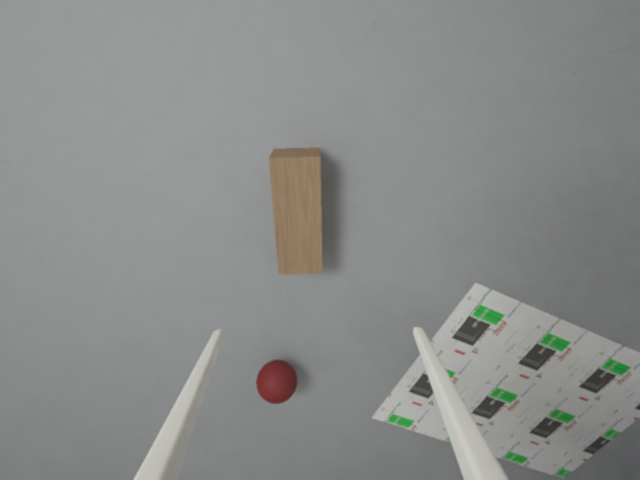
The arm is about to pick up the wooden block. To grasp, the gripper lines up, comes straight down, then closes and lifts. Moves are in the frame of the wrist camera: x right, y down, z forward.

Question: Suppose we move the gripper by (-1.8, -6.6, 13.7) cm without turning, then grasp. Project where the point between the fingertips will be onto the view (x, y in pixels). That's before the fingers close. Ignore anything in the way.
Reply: (297, 211)

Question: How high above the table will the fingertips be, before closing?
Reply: 0.8 cm

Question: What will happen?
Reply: It's held firmly, and lifts cleanly.

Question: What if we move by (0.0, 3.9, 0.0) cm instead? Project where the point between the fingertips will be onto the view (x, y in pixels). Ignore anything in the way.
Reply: (318, 417)

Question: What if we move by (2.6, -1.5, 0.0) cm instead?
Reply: (375, 298)

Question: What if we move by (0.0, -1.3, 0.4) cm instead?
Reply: (318, 302)

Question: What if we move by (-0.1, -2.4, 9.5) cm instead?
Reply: (317, 264)

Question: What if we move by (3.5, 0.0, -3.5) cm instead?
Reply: (416, 356)

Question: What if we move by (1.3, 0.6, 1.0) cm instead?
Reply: (345, 338)

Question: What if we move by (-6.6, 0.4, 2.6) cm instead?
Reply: (194, 326)

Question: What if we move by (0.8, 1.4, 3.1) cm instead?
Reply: (333, 342)
